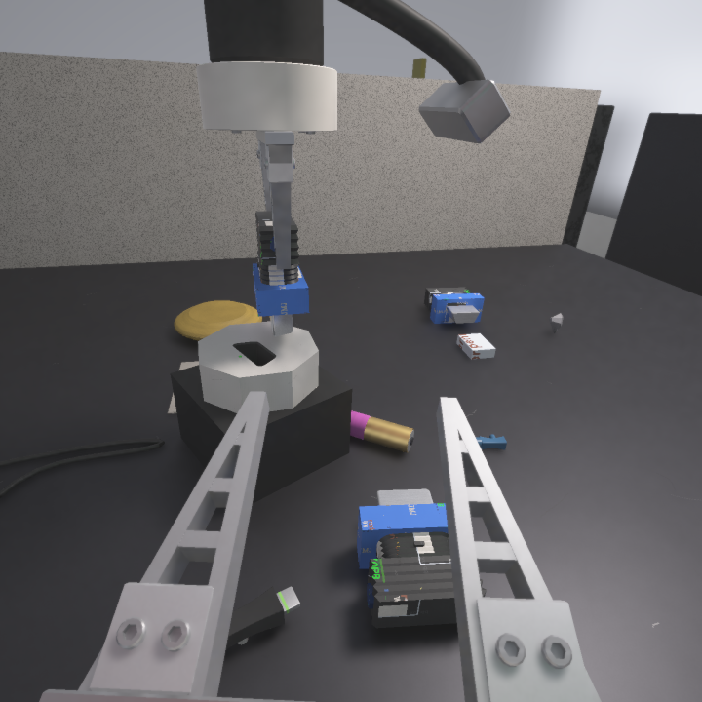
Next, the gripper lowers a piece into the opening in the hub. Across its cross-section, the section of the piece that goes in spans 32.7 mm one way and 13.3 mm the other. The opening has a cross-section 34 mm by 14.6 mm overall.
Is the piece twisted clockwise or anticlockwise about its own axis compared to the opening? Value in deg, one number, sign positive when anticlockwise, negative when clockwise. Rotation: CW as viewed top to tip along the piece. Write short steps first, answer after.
Across its tip, its midline runs from (271, 327) to (290, 326)
Matched to the opening, that would run from (273, 329) to (289, 324)
So it's rolled about 27° clockwise
Final answer: -27

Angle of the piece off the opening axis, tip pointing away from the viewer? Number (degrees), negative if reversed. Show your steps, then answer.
Tip at (281, 326)
30 mm back along its center line: (278, 284)
If it were straight, that would be at (279, 284)
The difference has a component of 0.6 px away from the viewer
At about 0.54 px/mm, that's 0.6 / 0.54 = 1.1 mm
Its top leans asin(1.1 / 30) = 2° that way, so its tip points toward the viewer
Final answer: -2

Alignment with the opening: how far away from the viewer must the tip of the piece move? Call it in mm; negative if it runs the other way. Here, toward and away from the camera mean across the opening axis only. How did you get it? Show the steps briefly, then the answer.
Tip at (281, 326), opening at (255, 351)
Gap along the axis ≈ 8.1 mm
Pushed straight in, it lands at (281, 337)
Its miss has a component of 13.2 px away from the viewer
Scale that way ≈ 0.69 px/mm
Offset = 13.2 / 0.69 = 19.1 mm
Final answer: -19.1

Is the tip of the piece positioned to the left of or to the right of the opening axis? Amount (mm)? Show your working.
Tip at (281, 326), opening at (255, 351)
Gap along the axis ≈ 8.1 mm
Pushed straight in, it lands at (281, 337)
Its miss has a component of 26.5 px to the right
Scale that way ≈ 1.53 px/mm
Offset = 26.5 / 1.53 = 17.3 mm
Final answer: 17.3 mm right

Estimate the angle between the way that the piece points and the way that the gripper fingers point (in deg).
0
